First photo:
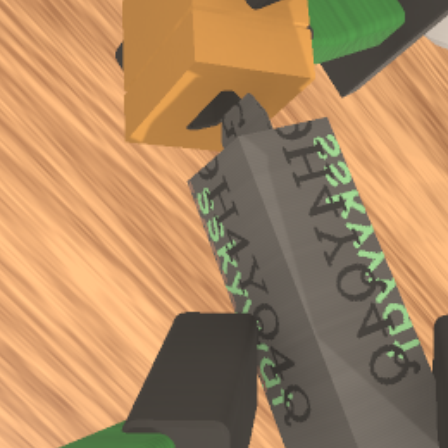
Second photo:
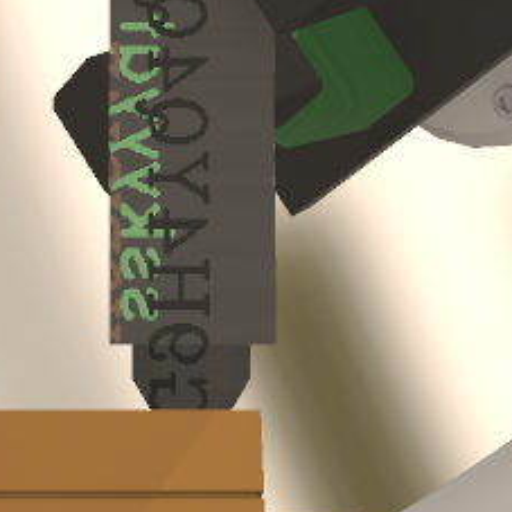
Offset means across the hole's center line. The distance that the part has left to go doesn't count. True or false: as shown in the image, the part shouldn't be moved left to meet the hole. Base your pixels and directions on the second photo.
False

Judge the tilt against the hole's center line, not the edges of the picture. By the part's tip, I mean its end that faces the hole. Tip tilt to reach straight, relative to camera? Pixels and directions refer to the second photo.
18° toward the camera.

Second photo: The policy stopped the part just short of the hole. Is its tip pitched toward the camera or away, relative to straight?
Its tip is pitched away from the camera.

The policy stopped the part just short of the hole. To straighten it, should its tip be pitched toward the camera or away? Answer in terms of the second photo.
Its tip should be pitched toward the camera.
